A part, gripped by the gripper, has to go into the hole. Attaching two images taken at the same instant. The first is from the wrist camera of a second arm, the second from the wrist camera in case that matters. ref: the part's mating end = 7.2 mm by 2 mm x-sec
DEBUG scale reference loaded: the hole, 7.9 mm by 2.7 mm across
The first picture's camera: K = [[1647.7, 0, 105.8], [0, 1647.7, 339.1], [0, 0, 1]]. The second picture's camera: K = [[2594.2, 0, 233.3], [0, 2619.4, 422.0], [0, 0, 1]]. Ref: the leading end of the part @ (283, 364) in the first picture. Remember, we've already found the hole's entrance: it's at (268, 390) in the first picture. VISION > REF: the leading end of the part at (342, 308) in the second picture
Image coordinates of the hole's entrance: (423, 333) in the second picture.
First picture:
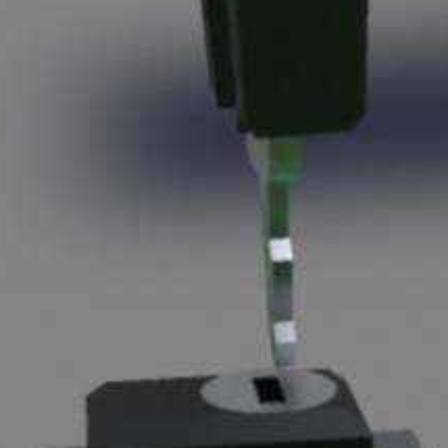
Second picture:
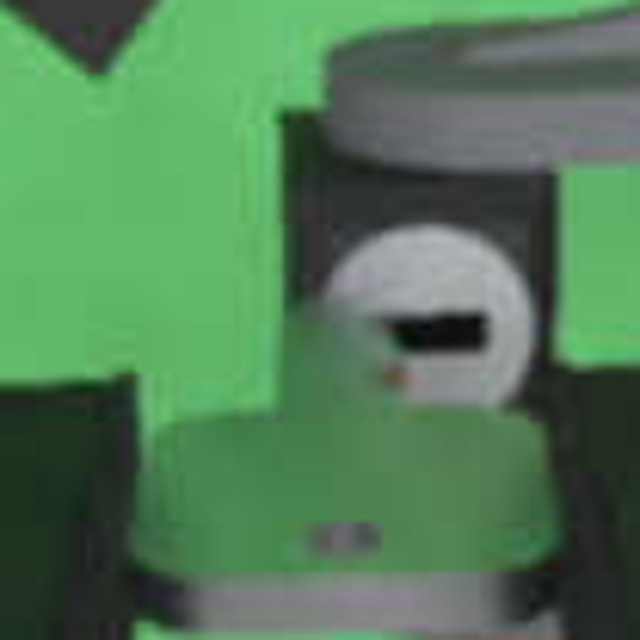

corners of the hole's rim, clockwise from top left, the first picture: (250, 377), (277, 376), (287, 402), (259, 404)
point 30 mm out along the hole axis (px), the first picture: (259, 84)
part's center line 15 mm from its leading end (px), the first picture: (275, 217)
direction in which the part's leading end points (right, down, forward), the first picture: [0.08, 0.97, 0.24]
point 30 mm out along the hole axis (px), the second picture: (479, 531)
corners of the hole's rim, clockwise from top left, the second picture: (357, 315), (489, 309), (489, 351), (357, 357)
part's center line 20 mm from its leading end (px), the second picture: (343, 437)
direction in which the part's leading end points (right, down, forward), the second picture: [0.04, -0.38, 0.93]
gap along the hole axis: 0.9 mm
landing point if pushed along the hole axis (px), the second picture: (341, 303)
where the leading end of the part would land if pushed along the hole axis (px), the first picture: (284, 372)

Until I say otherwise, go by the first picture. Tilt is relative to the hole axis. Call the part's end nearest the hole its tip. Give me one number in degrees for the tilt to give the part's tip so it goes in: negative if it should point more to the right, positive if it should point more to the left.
+2°

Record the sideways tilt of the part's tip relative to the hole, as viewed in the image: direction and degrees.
Right, 2°

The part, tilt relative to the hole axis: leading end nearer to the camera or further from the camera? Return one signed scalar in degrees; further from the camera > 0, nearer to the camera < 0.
-3

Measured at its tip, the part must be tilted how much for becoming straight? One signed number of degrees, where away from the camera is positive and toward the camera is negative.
+3°

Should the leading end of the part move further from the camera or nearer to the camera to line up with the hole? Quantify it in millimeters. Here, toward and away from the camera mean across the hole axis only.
5.1 mm nearer

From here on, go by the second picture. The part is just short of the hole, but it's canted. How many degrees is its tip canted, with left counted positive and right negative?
-4°

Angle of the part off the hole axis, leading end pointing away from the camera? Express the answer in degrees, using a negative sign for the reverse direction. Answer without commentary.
0
